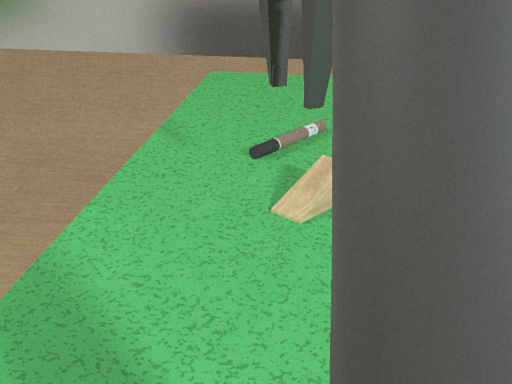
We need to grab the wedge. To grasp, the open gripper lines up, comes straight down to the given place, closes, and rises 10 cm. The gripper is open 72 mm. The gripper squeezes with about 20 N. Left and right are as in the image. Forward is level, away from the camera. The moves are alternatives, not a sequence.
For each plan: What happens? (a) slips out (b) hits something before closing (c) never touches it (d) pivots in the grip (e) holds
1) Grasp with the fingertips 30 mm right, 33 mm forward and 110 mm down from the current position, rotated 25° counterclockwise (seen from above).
e
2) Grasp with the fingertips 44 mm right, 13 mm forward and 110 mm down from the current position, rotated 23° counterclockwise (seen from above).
b
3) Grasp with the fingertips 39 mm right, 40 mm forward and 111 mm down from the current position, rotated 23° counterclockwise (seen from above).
e
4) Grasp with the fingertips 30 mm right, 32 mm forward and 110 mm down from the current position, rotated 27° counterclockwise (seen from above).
e
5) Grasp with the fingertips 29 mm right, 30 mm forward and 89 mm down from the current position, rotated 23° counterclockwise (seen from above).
c
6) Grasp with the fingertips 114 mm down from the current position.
a
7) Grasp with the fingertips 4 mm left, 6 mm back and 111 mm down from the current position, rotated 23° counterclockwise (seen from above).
c
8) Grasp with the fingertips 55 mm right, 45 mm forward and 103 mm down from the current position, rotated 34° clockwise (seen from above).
a
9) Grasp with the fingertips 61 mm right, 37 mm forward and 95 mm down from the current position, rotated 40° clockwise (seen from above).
a
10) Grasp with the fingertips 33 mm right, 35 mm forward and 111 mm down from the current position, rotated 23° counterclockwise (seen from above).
e
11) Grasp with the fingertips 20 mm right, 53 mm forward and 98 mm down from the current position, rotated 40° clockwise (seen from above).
a
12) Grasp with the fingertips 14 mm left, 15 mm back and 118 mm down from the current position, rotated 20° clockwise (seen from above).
b
